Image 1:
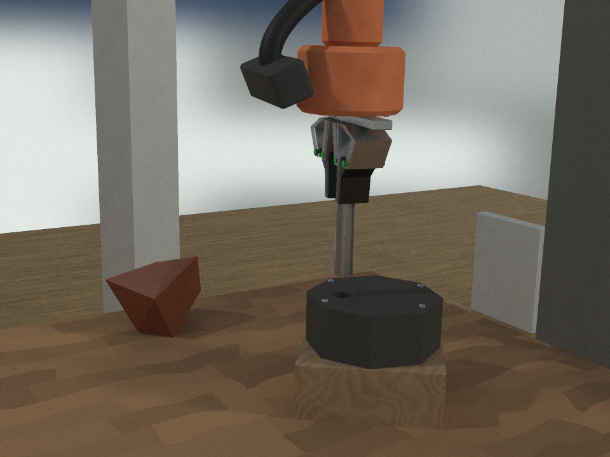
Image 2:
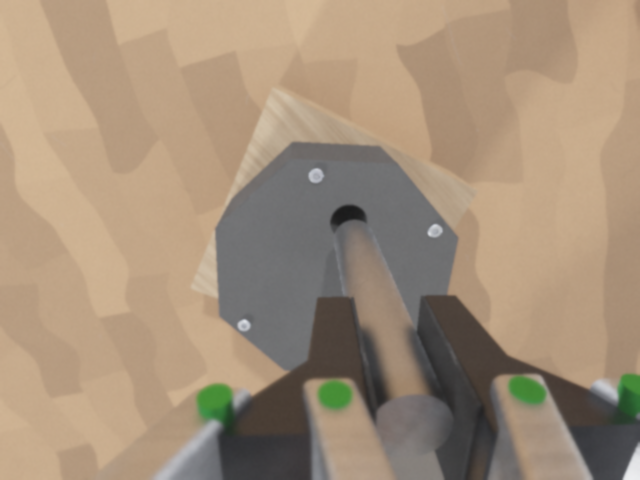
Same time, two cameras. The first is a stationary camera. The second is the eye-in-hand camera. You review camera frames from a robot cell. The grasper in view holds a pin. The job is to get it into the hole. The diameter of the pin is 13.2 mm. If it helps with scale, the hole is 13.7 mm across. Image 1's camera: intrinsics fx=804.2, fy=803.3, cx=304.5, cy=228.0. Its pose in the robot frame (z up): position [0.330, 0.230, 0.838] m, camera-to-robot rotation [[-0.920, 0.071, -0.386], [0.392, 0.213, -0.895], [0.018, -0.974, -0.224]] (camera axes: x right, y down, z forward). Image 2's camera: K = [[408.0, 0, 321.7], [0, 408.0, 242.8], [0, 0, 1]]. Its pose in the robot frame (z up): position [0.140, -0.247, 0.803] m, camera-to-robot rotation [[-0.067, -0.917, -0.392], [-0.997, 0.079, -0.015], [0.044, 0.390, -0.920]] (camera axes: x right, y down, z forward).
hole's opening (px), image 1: [342, 294]
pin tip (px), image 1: [343, 274]
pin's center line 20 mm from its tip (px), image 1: [343, 246]
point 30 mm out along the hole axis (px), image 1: [343, 253]
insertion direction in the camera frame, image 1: [-0.02, 0.97, 0.22]
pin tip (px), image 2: [353, 239]
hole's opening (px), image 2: [348, 222]
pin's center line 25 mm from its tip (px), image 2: [364, 274]
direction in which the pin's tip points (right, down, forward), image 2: [-0.04, -0.39, 0.92]
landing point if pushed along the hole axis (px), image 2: [348, 222]
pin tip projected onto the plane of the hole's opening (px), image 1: [342, 294]
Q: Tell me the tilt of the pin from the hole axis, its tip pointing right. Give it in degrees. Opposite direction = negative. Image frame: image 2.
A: 0.0
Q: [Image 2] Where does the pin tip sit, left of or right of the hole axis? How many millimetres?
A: 0.1 mm left
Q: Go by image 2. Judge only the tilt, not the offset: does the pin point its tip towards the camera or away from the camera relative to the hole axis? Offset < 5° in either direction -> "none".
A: none
